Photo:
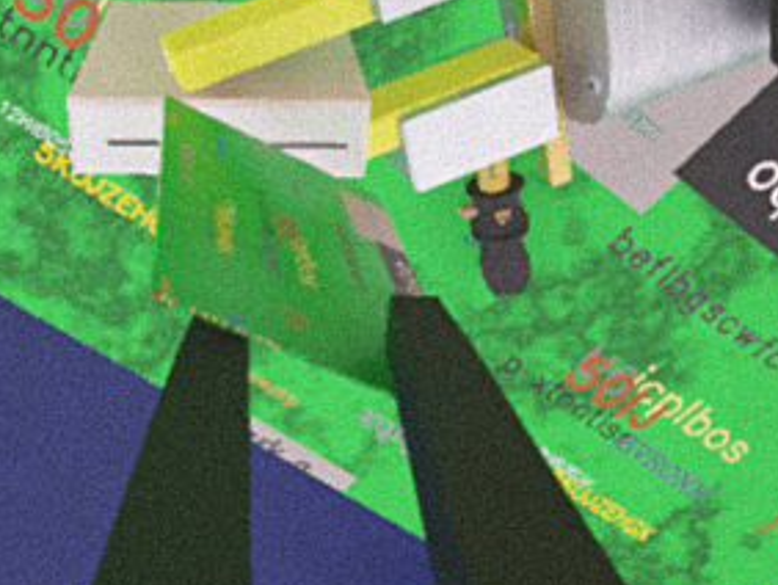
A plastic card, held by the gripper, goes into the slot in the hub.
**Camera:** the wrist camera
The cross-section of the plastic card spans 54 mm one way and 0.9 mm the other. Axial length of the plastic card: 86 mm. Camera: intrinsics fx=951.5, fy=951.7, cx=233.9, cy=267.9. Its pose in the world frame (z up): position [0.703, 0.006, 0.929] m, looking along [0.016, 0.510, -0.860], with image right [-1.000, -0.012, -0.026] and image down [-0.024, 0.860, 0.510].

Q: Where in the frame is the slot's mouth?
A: [227, 144]
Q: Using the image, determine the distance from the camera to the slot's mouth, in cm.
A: 21.8 cm
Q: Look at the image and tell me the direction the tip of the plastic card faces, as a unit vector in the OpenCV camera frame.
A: [-0.04, -0.47, 0.88]
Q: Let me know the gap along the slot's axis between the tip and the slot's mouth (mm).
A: 7 mm
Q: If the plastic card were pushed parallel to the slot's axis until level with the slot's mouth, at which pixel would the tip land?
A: [274, 136]
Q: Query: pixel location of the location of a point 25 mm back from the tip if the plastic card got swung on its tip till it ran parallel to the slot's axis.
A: [279, 199]
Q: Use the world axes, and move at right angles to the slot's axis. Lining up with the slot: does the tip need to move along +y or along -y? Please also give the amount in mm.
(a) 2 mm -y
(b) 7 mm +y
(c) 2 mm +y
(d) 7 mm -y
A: c
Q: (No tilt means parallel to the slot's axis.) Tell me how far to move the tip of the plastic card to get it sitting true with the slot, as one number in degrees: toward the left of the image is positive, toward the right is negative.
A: -3.2°
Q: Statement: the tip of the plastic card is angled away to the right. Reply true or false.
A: false
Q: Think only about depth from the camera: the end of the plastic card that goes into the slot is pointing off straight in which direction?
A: Away from the camera
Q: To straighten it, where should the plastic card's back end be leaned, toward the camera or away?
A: It should be leaned away from the camera.
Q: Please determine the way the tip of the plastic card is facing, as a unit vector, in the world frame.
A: [0.07, 0.05, -1.00]
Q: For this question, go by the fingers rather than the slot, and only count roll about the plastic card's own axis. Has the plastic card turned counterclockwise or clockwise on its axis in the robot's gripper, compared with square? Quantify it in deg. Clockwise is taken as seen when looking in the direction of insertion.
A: clockwise, 26.9°
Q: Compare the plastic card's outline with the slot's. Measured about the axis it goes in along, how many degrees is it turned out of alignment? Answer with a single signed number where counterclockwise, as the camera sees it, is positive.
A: -27.0 degrees
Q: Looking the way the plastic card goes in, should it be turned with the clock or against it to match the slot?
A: Against it
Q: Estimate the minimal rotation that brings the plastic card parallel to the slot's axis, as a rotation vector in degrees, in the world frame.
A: [-3, 3, 0]
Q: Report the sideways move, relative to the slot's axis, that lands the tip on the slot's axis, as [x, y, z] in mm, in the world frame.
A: [10.7, 2.1, 0.2]
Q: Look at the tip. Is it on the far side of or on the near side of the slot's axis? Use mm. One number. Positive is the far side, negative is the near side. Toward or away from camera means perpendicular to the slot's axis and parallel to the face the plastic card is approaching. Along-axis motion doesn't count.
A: -2
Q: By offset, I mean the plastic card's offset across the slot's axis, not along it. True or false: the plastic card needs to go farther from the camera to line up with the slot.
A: True
